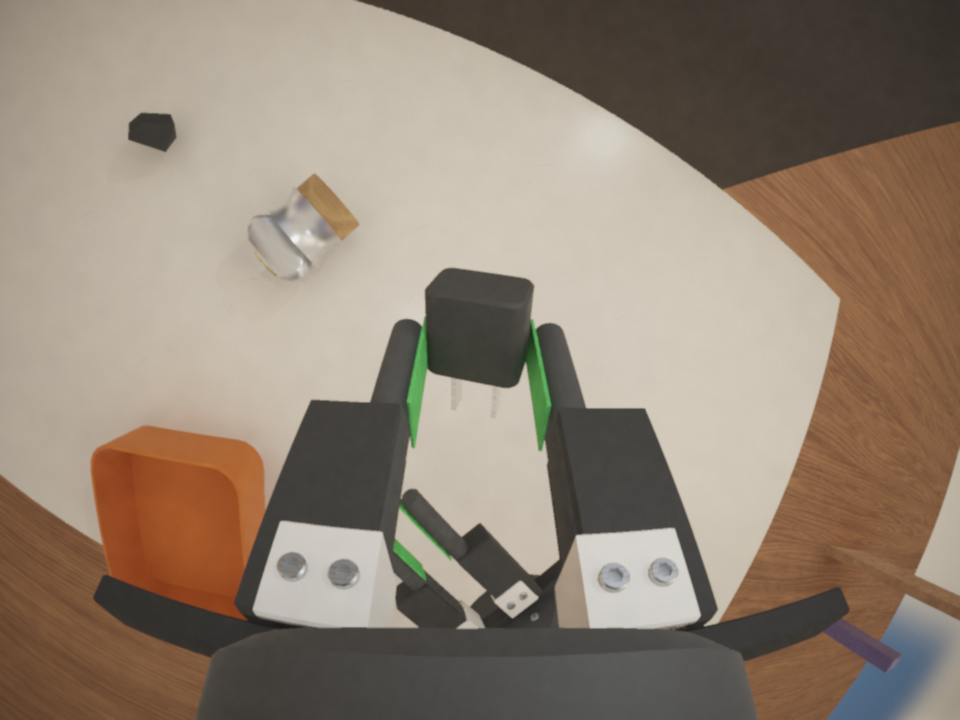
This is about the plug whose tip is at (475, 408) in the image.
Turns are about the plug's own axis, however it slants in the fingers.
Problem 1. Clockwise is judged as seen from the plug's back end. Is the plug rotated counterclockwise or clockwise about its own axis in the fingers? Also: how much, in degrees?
clockwise, 15 degrees
